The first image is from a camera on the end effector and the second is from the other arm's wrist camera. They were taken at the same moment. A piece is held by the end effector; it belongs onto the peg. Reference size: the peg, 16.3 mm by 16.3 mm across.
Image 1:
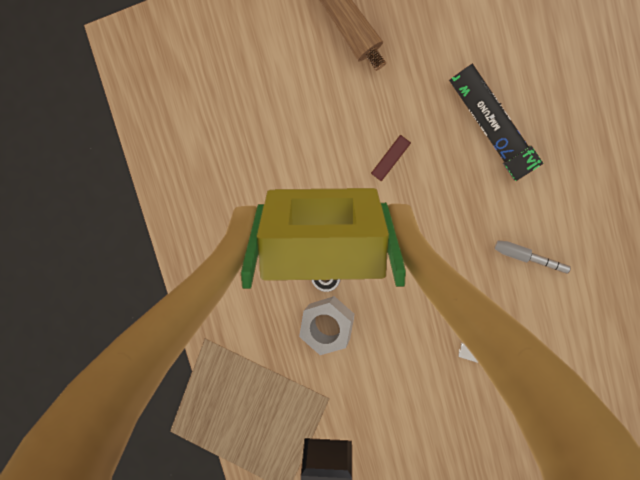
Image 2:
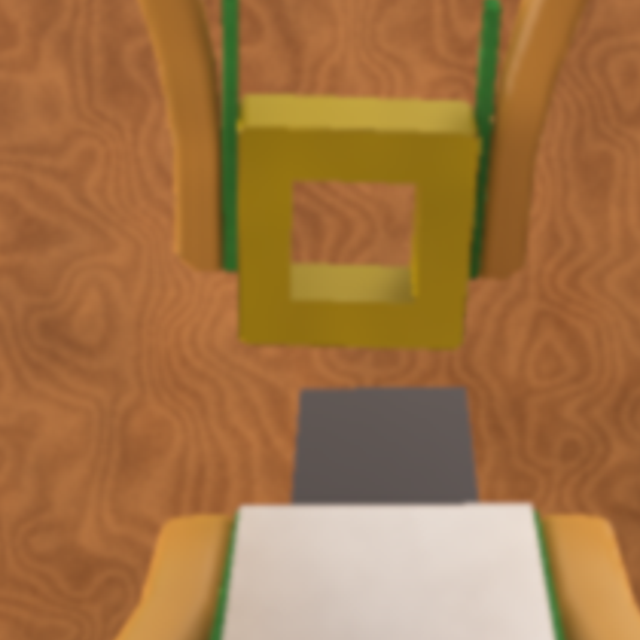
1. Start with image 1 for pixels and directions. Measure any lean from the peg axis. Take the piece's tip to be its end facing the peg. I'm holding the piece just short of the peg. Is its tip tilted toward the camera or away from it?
Away from the camera.

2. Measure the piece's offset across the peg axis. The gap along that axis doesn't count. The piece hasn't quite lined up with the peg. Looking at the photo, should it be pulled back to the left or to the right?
It should be pulled back to the right.

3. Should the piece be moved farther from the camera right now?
No

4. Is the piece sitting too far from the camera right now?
Yes

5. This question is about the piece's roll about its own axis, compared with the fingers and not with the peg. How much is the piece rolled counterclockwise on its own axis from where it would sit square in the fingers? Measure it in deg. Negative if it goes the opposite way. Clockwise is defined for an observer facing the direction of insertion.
0

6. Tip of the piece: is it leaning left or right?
Right.

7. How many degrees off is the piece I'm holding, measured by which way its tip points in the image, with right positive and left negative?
2°

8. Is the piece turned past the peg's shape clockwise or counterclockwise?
counterclockwise

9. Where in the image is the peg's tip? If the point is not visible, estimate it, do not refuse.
(327, 453)

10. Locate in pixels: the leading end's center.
(322, 250)

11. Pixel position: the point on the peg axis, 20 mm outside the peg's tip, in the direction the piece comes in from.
(329, 404)

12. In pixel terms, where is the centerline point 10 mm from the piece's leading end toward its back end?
(322, 217)

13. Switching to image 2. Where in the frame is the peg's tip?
(383, 454)

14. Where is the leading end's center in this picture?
(355, 243)

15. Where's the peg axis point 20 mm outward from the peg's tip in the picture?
(381, 372)

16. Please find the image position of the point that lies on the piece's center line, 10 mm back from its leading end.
(353, 214)

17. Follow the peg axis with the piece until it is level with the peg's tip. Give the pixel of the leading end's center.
(351, 485)

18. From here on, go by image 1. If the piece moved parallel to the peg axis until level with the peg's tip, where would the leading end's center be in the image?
(317, 445)

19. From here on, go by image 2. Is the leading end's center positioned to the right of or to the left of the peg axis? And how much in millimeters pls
3 mm left

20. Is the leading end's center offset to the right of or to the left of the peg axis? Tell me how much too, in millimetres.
3 mm left
